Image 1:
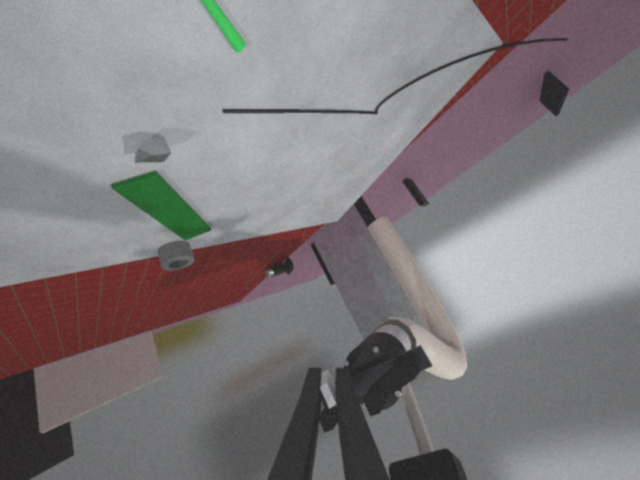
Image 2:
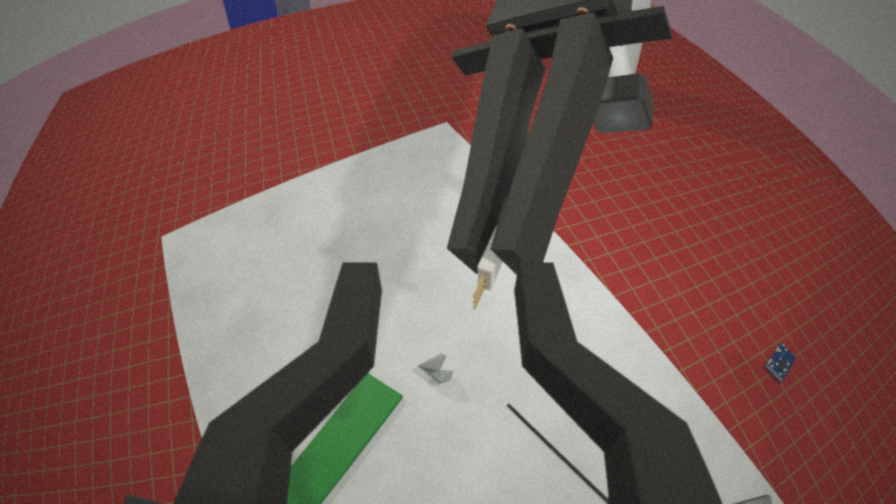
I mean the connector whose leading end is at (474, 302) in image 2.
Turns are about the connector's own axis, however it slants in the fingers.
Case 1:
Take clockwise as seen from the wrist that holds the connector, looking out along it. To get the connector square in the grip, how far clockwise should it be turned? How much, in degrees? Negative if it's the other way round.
27
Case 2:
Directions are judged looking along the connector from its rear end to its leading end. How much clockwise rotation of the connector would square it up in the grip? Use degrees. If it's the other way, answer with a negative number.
27
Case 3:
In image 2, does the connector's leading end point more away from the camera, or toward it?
Toward
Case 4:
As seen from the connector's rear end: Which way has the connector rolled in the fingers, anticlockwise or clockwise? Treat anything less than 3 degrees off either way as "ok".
Anticlockwise
